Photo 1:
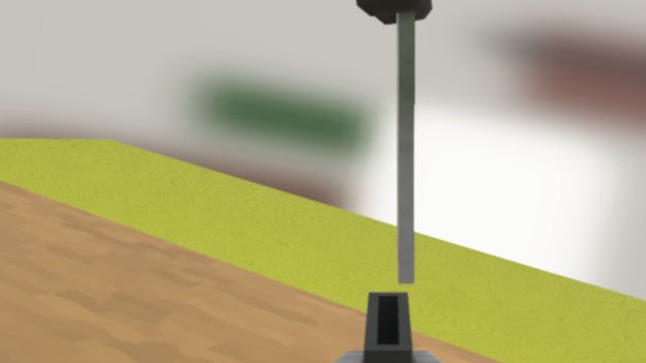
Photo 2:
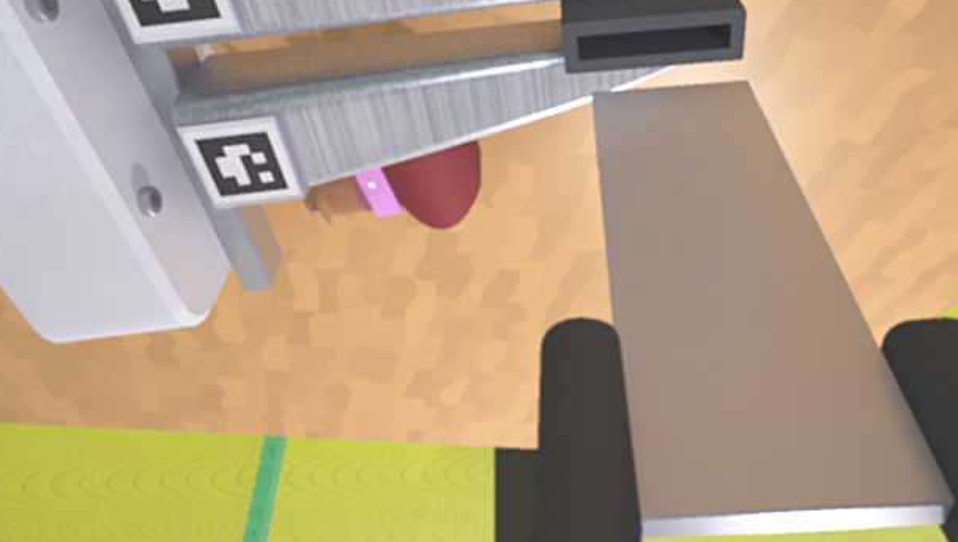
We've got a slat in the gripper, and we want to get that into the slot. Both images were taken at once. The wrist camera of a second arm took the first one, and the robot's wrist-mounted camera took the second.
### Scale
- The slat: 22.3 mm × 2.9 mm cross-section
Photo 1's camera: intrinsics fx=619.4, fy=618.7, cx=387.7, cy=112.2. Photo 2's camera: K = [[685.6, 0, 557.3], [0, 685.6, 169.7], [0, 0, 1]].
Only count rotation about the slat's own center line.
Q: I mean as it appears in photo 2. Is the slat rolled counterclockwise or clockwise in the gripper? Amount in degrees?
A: 5 degrees counterclockwise

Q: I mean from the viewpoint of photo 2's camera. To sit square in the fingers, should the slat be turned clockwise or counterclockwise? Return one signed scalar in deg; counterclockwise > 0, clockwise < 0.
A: -5
